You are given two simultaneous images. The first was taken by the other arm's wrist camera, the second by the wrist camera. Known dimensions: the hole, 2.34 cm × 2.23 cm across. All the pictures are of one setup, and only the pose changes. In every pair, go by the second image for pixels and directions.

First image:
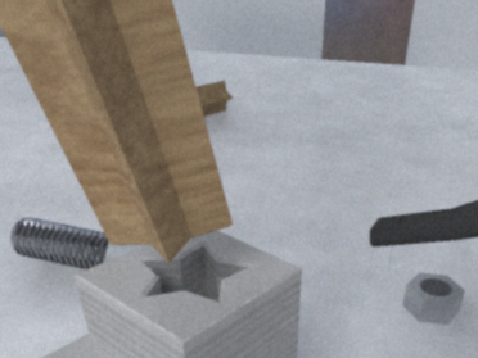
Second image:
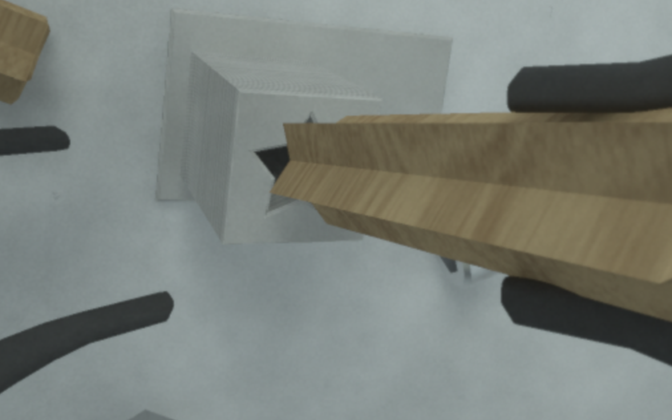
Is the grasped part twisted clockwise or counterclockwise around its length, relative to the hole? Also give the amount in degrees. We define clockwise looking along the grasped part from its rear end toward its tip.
27.4° clockwise

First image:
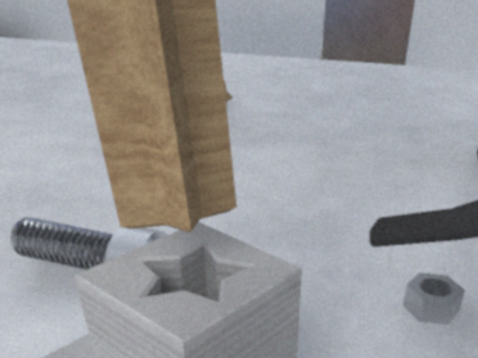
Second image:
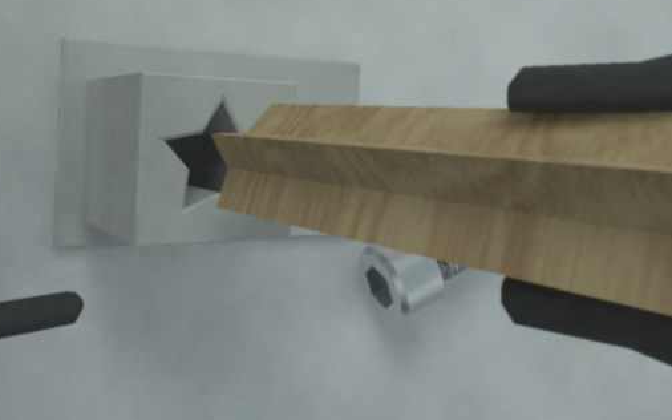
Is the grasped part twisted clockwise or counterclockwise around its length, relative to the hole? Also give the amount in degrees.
9.8° clockwise

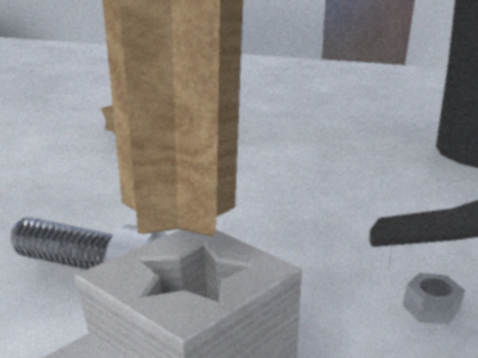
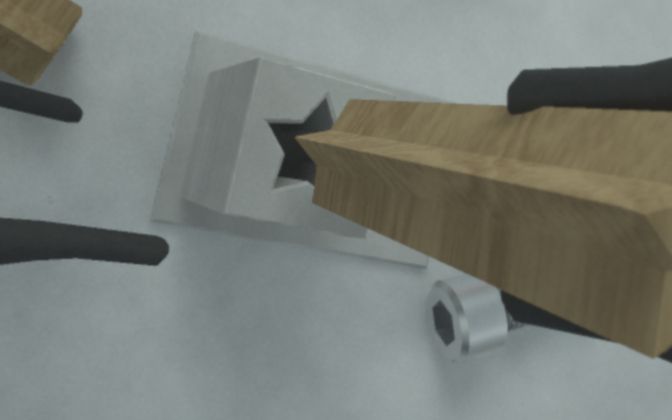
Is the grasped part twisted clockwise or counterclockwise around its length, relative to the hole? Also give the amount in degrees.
11.1° counterclockwise

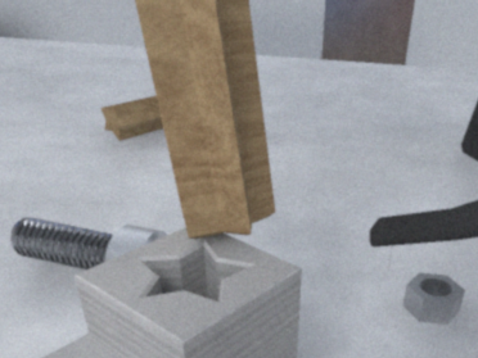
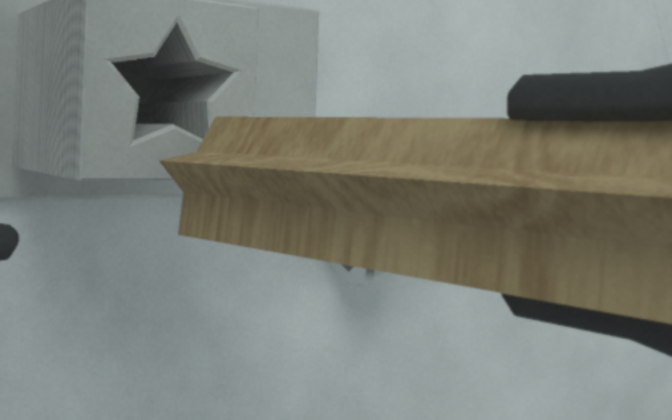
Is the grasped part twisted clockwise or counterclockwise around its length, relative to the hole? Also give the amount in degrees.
0.0°
